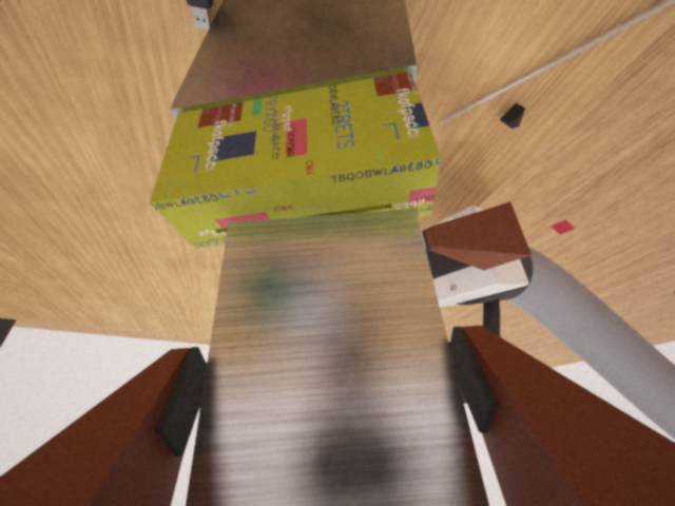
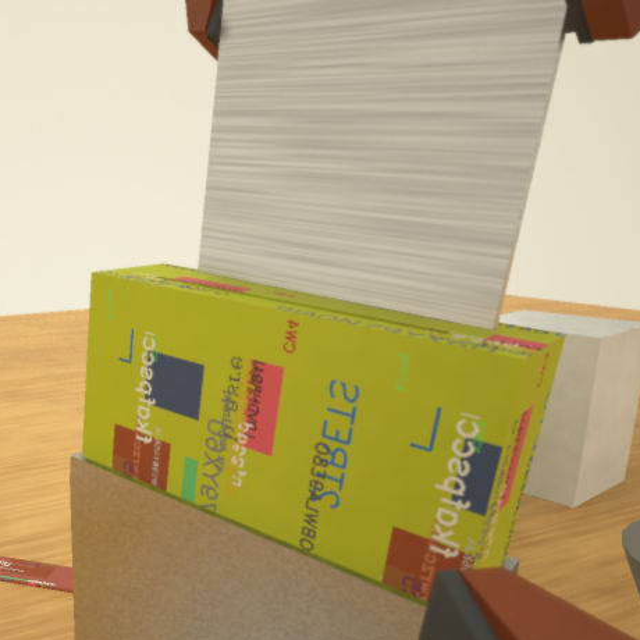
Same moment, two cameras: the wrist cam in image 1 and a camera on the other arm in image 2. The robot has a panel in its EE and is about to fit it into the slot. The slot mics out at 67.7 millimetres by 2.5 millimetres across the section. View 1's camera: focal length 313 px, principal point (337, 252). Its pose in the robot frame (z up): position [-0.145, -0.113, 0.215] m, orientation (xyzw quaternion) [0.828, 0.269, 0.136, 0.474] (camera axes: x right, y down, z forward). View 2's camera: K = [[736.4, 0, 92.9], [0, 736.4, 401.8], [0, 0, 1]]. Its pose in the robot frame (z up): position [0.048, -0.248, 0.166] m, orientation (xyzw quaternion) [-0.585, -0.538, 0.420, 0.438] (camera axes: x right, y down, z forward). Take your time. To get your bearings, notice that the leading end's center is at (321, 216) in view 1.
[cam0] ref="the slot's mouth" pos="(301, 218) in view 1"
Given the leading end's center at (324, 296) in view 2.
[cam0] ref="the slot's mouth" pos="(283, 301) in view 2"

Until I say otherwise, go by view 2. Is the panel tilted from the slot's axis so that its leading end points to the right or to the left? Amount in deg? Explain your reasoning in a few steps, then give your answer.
Leading end at (324, 296)
50 mm back along its center line: (365, 26)
If it were straight, that would be at (366, 26)
The difference has a component of 0.5 px to the left
At about 5.73 px/mm, that's 0.5 / 5.73 = 0.1 mm
Its tail end leans asin(0.1 / 50) = 0° that way
So: 0°
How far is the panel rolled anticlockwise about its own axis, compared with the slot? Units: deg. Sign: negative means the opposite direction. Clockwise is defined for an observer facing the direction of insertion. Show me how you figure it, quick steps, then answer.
Across its leading end, its midline runs from (202, 272) to (489, 329)
Matched to the slot, that would run from (193, 273) to (496, 326)
So it's rolled about 6° clockwise
So: -6
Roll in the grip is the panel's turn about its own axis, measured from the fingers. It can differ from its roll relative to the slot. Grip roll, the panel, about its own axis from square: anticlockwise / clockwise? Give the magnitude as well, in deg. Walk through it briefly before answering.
Across its leading end, its midline runs from (202, 272) to (489, 329)
Square in the fingers, that would run from (202, 272) to (489, 329)
So it's rolled about 0°
So: 0°
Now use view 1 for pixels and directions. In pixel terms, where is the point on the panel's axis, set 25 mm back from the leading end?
(324, 278)
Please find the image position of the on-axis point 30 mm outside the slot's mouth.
(302, 292)
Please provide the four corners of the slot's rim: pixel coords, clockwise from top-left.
(214, 229), (391, 203), (391, 208), (217, 233)
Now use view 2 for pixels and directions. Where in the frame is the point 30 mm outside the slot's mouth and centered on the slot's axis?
(303, 151)
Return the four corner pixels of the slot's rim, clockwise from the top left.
(155, 277), (161, 276), (449, 331), (444, 333)
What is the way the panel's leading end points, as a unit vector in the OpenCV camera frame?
[-0.05, 0.95, 0.32]
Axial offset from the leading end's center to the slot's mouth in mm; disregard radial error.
2.2 mm
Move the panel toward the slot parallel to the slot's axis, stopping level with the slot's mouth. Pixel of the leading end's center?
(322, 306)
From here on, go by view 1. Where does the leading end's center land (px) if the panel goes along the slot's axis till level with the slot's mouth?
(321, 212)
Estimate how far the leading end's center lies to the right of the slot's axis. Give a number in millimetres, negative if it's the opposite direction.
+7.4
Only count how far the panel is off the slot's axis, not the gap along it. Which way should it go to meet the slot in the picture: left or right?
Left
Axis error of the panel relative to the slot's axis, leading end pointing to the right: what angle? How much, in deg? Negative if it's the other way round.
0
